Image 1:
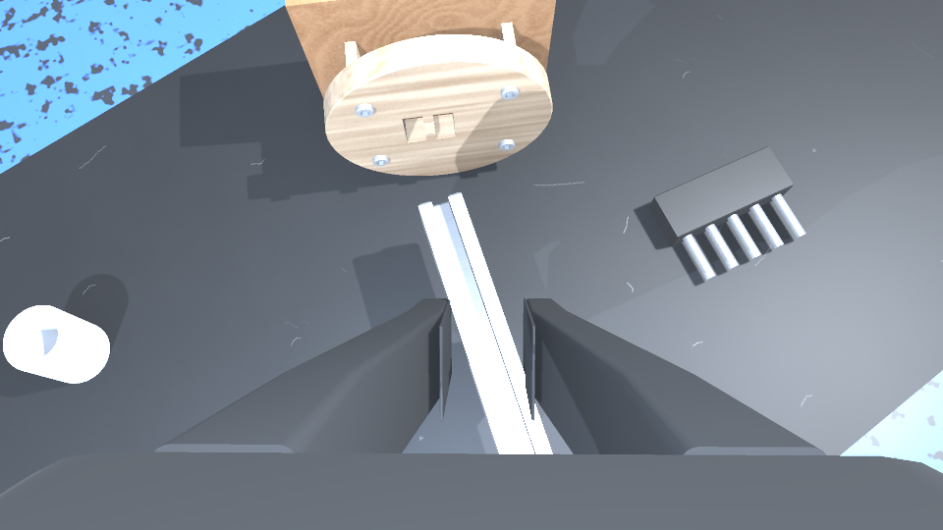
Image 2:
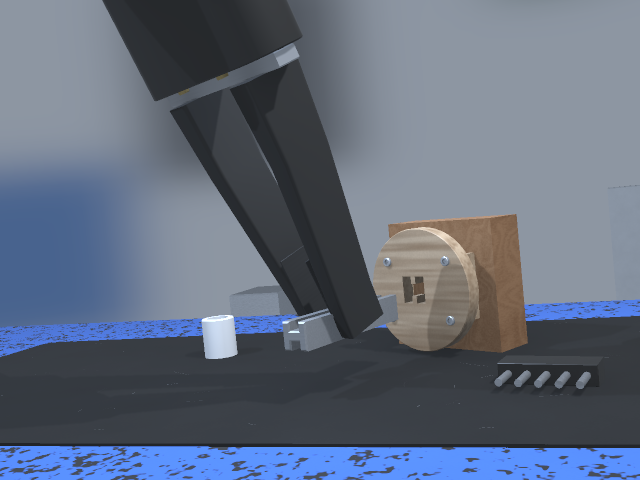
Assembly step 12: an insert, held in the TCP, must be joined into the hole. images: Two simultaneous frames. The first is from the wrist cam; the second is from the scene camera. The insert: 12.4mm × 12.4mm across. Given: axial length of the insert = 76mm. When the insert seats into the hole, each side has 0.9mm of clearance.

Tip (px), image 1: (440, 205)
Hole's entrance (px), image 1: (429, 128)
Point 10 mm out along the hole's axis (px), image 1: (433, 159)
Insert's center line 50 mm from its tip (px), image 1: (497, 374)
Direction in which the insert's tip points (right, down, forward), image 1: [-0.31, -0.90, 0.30]
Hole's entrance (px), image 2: (413, 290)
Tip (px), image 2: (387, 306)
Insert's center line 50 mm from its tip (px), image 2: (329, 325)
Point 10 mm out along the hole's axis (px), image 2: (401, 292)
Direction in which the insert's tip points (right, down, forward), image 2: [0.57, -0.09, 0.82]
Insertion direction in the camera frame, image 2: [0.71, -0.10, 0.69]
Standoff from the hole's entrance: 2.19 cm
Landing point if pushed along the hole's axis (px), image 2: (415, 299)
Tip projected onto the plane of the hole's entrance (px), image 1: (431, 136)
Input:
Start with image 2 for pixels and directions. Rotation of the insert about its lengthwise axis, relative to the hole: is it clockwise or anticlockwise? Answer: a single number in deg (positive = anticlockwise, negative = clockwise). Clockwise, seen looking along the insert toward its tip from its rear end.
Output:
0
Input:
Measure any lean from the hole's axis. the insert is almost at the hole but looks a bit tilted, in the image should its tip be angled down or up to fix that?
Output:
its tip should be angled down.
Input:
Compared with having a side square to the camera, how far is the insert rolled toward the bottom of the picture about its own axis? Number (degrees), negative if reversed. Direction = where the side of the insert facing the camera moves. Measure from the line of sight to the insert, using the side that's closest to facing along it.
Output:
15
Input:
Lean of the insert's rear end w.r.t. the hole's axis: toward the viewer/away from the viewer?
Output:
Toward
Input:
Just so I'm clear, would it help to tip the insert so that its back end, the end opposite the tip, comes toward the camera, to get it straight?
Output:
No
